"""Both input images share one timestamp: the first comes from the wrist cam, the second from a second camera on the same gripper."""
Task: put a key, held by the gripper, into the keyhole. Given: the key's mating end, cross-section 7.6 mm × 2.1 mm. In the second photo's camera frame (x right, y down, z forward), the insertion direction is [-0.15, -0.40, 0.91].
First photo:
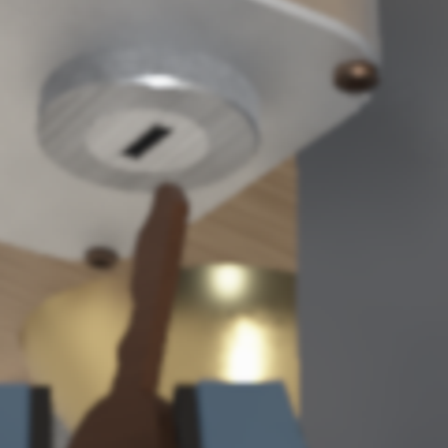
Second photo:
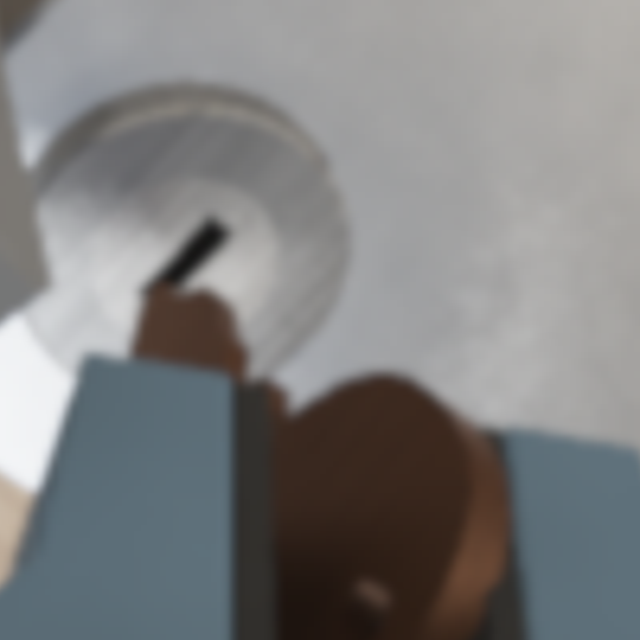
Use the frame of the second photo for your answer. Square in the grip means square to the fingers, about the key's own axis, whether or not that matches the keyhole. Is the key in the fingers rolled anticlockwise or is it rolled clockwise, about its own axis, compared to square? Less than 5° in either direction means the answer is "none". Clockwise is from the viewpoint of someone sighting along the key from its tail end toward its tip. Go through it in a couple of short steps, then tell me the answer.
Across its tip, its midline runs from (150, 311) to (170, 286)
Square in the fingers, that would run from (156, 313) to (164, 284)
So it's rolled about 28° clockwise
Answer: Clockwise

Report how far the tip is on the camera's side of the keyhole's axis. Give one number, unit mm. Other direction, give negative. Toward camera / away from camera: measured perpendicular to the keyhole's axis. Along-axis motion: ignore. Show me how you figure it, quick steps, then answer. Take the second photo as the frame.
The second photo: tip at (160, 299), keyhole at (185, 263)
The first photo: tip at (169, 186), keyhole at (146, 141)
Let g be the gap along the axis, d the offset away from the second photo's camera, and s the offset to the right in the second photo
s ≈ -2.4 mm
In the second photo it looks 1.8 mm out along the axis: 0.51 g + 0.86 d + 0.01 s = 1.8
In the first photo it looks 4.7 mm out along the axis: 0.86 g - 0.45 d + 0.24 s = 4.7
Solving: g = 5.5 mm, d = -1.2 mm
Answer: 1.2

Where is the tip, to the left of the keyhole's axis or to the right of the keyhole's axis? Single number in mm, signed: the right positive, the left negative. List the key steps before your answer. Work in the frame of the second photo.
Tip at (160, 299), keyhole at (185, 263)
Gap along the axis ≈ 5.6 mm
Pushed straight in, it lands at (148, 260)
Its miss has a component of 34.1 px to the left
Scale that way ≈ 13.98 px/mm
Offset = 34.1 / 13.98 = 2.4 mm
Answer: -2.4
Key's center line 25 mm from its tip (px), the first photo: (128, 410)
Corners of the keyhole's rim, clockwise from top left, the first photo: (117, 153), (155, 122), (176, 129), (137, 160)
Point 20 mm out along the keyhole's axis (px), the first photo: (137, 308)
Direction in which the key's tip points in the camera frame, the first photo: [0.21, -0.90, 0.39]
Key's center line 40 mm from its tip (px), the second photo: (375, 621)
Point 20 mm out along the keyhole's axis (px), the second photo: (235, 413)
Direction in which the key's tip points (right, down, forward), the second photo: [-0.29, -0.34, 0.90]
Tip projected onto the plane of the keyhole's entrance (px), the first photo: (171, 142)

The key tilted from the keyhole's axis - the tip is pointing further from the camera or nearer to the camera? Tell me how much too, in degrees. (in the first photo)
Nearer, 5°

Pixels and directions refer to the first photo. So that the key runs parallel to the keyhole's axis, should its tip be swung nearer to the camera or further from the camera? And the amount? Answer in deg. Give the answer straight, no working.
Further, 5°
